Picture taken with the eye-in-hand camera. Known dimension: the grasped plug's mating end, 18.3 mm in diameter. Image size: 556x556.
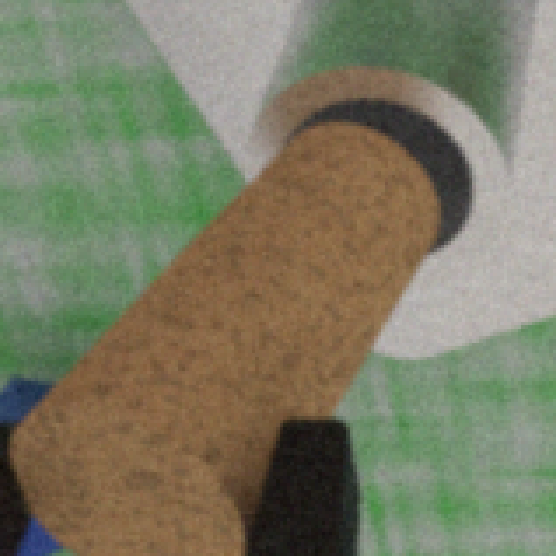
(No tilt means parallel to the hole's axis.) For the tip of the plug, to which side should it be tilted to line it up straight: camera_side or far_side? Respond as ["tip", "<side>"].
["tip", "far_side"]
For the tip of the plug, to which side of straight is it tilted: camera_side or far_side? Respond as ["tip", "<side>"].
["tip", "camera_side"]
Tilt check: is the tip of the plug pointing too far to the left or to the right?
right
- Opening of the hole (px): (377, 183)
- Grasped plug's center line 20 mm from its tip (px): (266, 319)
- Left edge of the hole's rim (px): (281, 156)
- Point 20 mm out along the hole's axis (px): (346, 305)
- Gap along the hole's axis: 2.3 mm
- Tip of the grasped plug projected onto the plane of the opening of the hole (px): (363, 184)
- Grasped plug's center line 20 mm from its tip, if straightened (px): (327, 321)
